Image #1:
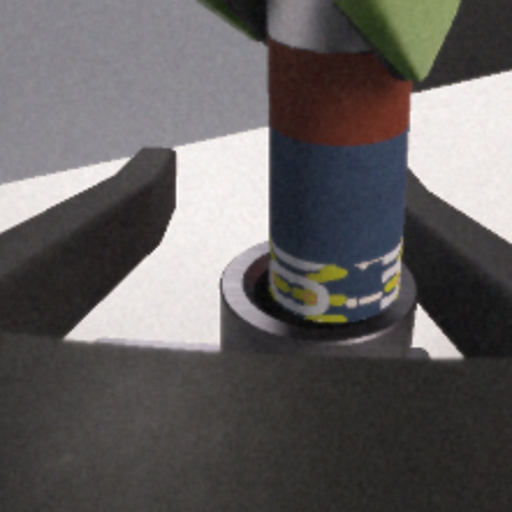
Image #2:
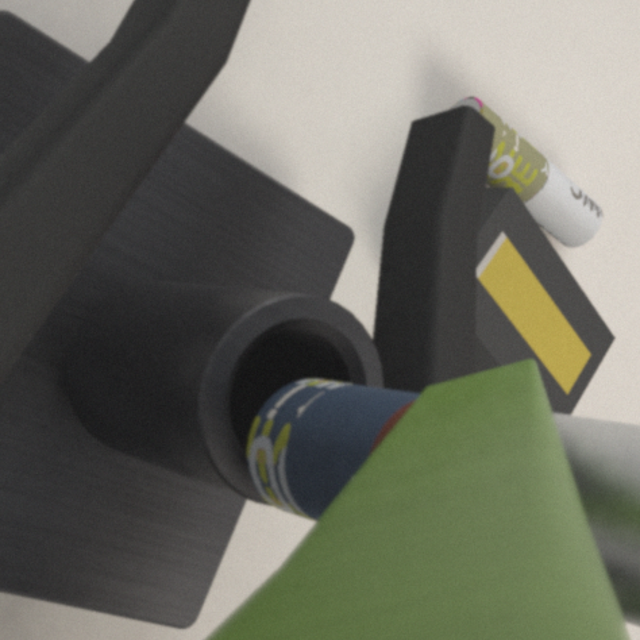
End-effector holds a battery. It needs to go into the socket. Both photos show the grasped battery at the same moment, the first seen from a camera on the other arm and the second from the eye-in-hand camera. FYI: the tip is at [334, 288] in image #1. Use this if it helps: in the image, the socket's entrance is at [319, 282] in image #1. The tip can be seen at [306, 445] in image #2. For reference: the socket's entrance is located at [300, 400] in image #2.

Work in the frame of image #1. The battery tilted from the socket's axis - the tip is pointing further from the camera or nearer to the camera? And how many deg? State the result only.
Nearer, 1°

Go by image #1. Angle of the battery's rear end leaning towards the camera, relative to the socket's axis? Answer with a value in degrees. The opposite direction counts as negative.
-1
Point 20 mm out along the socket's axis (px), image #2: [389, 420]
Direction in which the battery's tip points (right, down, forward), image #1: [-0.01, 0.95, 0.31]

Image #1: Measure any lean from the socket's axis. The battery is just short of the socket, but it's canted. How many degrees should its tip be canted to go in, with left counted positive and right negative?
+2°
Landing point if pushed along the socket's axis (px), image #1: [333, 304]
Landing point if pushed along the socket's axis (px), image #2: [295, 442]
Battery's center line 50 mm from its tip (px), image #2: [581, 508]

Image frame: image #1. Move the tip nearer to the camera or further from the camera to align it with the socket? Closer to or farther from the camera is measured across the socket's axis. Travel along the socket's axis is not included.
Further

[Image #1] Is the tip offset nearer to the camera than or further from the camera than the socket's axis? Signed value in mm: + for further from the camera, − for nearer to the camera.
-5
